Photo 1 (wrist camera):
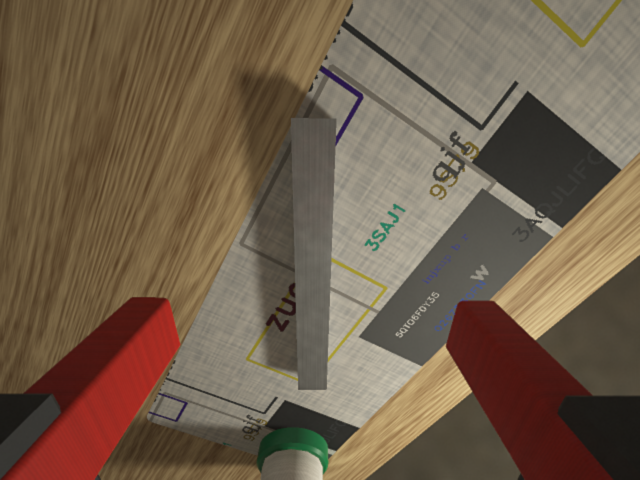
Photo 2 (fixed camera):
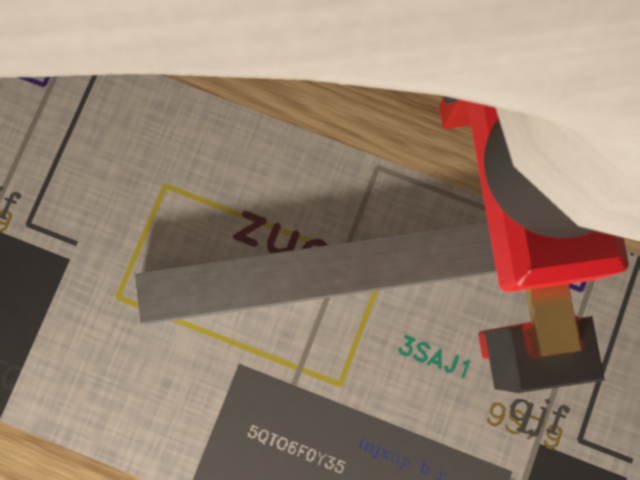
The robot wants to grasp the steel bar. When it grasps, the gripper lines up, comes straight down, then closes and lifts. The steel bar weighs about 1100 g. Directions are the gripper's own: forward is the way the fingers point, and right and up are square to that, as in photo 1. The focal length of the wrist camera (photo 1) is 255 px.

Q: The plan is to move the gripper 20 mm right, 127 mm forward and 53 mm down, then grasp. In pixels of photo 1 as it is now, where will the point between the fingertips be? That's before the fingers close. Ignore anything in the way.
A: [337, 272]

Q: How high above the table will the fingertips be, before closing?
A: 5 mm

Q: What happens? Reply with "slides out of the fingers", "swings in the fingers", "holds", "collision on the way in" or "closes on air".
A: holds

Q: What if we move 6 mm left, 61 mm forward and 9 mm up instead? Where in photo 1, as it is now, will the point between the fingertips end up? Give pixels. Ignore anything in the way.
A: [304, 235]

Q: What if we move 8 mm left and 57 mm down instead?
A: [295, 428]

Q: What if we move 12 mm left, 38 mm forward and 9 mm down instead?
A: [291, 285]

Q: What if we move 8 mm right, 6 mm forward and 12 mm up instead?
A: [338, 285]

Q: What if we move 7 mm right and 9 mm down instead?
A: [334, 343]

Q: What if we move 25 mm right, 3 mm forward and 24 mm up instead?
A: [392, 260]

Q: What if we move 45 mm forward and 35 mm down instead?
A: [314, 317]

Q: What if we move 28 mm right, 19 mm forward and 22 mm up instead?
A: [389, 244]
